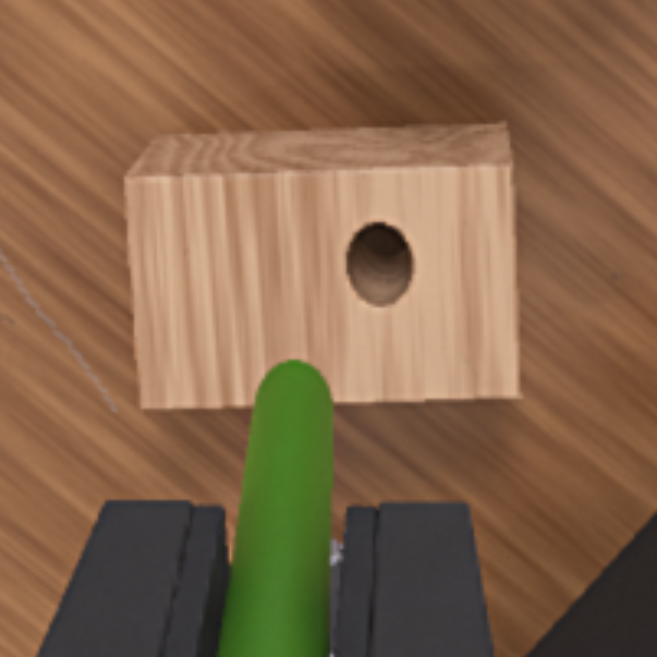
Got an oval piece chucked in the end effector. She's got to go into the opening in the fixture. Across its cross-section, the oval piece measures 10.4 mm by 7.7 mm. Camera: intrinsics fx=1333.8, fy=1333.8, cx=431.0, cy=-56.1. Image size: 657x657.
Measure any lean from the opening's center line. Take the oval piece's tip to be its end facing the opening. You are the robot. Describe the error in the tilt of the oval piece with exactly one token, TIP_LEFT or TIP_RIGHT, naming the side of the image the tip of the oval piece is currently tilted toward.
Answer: TIP_LEFT
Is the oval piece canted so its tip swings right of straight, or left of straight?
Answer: Left
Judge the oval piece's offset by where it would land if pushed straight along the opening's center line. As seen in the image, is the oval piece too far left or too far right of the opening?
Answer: Too far left
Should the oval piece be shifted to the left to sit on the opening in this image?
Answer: No
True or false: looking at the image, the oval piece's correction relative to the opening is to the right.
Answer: True
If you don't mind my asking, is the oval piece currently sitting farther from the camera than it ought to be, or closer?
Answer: closer
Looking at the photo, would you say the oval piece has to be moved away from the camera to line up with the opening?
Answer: Yes
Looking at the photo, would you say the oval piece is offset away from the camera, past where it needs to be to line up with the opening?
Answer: No
